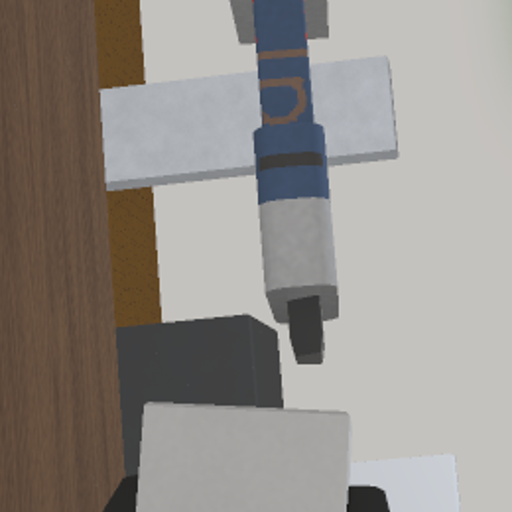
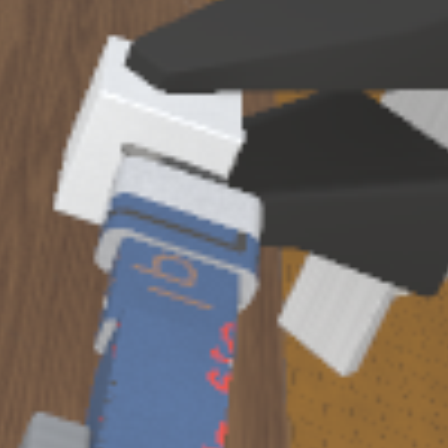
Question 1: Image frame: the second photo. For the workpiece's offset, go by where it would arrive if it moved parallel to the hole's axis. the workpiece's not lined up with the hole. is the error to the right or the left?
to the right
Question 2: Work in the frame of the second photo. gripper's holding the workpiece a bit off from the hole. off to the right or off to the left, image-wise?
to the right
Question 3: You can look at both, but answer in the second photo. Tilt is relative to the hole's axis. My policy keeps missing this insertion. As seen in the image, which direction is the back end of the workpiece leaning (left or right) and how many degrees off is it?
Left, 3.7 degrees
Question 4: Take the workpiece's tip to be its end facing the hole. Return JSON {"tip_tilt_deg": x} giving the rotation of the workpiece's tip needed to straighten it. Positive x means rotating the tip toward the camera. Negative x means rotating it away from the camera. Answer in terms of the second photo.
{"tip_tilt_deg": -7.0}
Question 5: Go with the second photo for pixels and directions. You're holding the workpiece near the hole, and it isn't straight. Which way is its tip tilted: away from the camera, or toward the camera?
toward
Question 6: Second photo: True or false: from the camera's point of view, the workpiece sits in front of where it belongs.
True
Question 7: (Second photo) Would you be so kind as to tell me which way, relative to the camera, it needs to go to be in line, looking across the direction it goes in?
Away from the camera
